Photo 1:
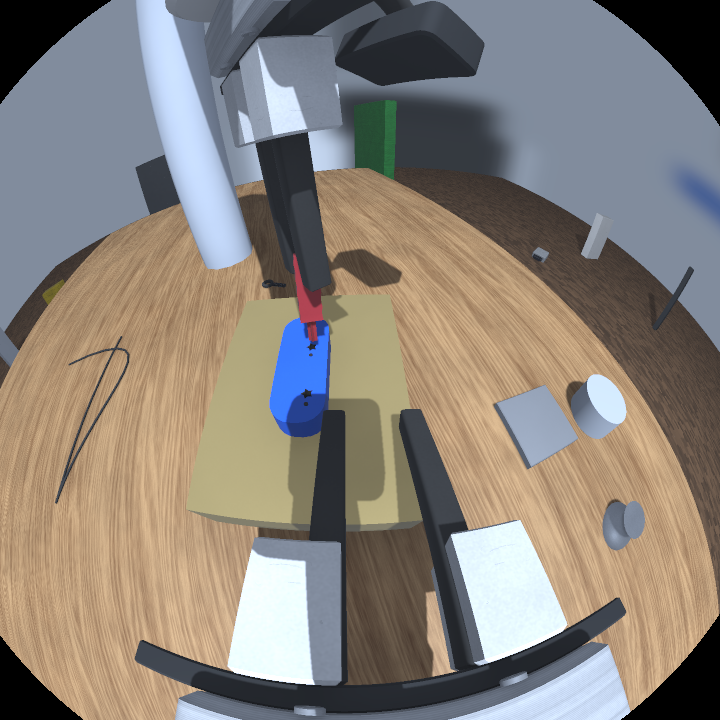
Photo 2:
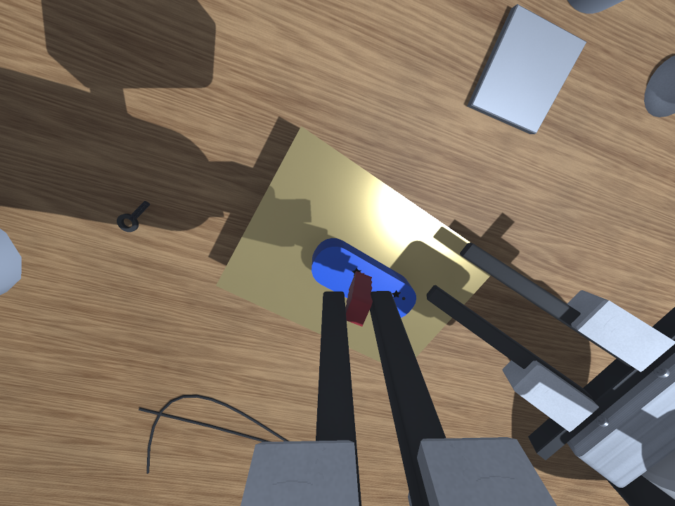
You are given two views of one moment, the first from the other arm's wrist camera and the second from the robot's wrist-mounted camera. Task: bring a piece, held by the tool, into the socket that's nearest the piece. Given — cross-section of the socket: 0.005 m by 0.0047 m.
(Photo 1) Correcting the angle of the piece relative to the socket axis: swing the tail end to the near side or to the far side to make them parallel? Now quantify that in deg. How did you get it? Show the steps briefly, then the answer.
If it were straight, the piece would be seen about 46° from end-on
It's seen about 59° from end-on
Its tail end leans 59 - 46 = 13° to the far side, so its tip points to the near side
Answer: Near side, 13°
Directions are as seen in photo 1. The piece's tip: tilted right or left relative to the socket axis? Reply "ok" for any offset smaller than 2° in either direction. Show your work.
Tip at [313, 339]
20 mm back along its center line: [309, 302]
If it were straight, that would be at [308, 308]
The difference has a component of 2.1 px right
At about 2.22 px/mm, that's 2.1 / 2.22 = 0.9 mm
Its tail end leans asin(0.9 / 20) = 3° that way, so its tip points left
Answer: Left
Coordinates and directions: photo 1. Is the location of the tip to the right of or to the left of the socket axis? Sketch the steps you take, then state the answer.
Tip at [313, 339], socket at [311, 346]
Gap along the axis ≈ 5.9 mm
Pushed straight in, it lands at [315, 347]
Its miss has a component of 3.0 px right
Scale that way ≈ 1.95 px/mm
Offset = 3.0 / 1.95 = 1.5 mm
Answer: Right
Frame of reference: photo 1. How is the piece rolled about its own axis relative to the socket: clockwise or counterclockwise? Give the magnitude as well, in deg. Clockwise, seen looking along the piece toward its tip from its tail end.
Unclear from this view: somewhere between 3° clockwise and 29° counterclockwise. I'd look again from closer, or from another side.
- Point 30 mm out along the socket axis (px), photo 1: [303, 299]
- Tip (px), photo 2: [361, 275]
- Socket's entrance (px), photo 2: [356, 272]
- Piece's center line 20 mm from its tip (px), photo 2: [359, 289]
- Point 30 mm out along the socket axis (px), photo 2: [365, 300]
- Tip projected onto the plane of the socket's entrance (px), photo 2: [359, 270]
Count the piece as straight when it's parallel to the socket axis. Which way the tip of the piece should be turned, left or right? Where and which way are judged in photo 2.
It should be turned to the left.
